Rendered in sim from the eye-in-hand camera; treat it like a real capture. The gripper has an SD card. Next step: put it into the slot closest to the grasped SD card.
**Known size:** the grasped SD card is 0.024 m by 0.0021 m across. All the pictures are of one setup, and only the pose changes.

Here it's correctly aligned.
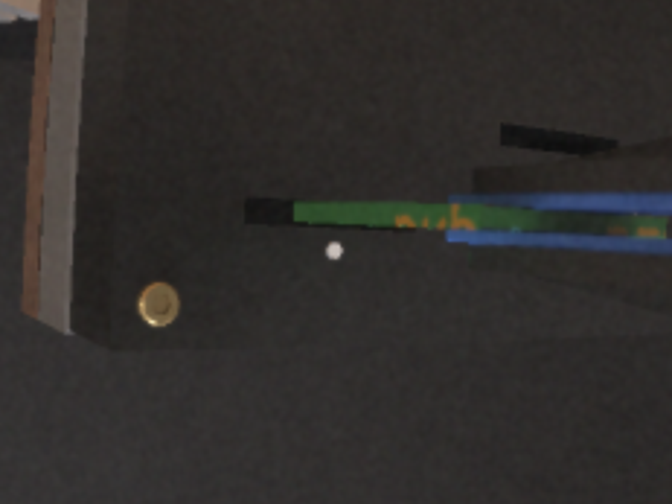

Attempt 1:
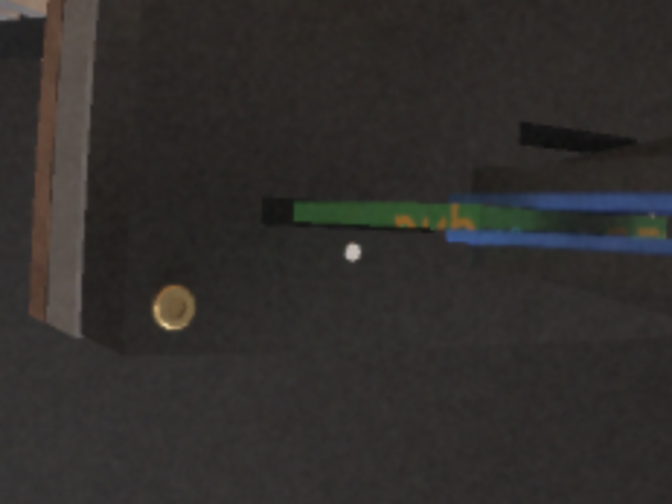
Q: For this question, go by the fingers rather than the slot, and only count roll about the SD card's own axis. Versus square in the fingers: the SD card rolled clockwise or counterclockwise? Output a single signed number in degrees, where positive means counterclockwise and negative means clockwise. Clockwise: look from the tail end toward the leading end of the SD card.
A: 0.0
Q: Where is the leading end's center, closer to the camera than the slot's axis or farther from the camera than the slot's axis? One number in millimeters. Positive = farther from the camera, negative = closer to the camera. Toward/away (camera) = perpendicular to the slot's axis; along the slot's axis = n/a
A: -0.4
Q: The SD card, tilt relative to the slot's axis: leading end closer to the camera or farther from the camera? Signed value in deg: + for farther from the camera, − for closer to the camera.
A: 0.0
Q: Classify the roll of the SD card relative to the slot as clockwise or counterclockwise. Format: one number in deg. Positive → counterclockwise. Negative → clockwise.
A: 0.0

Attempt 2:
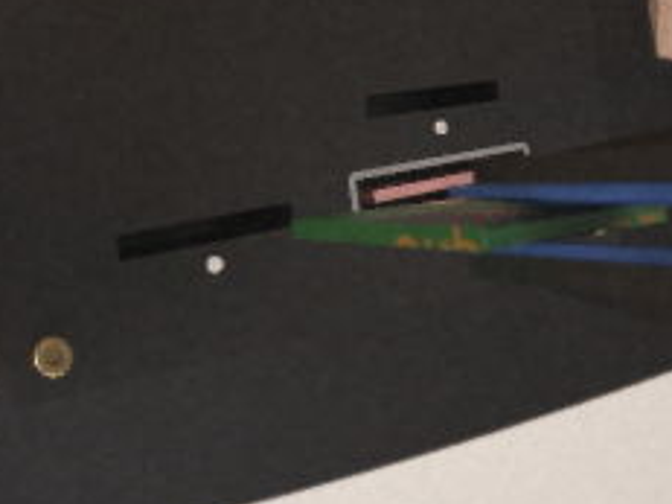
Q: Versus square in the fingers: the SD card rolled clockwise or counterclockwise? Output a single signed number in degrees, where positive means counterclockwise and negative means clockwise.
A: 8.6
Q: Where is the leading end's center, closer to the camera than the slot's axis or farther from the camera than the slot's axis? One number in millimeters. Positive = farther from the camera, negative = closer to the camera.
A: 12.5
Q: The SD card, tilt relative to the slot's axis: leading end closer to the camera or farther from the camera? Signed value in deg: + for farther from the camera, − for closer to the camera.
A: 0.0
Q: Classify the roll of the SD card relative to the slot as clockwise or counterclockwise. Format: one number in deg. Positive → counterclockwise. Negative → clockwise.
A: -4.0

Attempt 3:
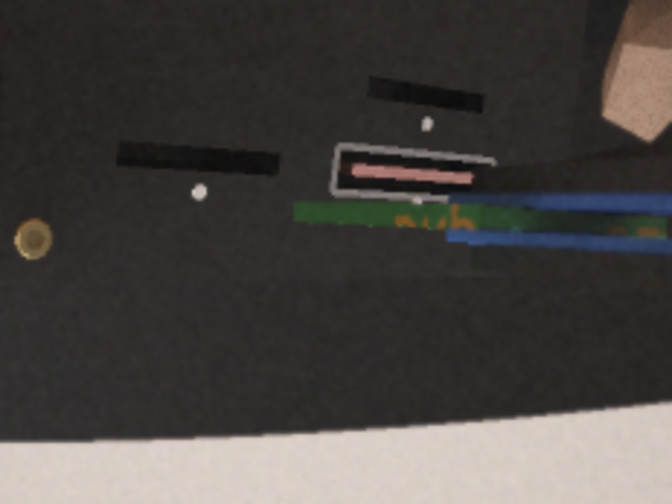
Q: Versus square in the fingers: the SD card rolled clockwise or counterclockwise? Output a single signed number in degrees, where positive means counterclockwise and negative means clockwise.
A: 0.0
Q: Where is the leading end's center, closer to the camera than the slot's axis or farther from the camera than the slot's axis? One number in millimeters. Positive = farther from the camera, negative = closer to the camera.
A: 9.0
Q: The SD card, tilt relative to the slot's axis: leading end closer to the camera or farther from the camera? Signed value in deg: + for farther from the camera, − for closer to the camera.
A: 7.9
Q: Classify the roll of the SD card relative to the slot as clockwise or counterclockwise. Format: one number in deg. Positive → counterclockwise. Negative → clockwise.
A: -0.3
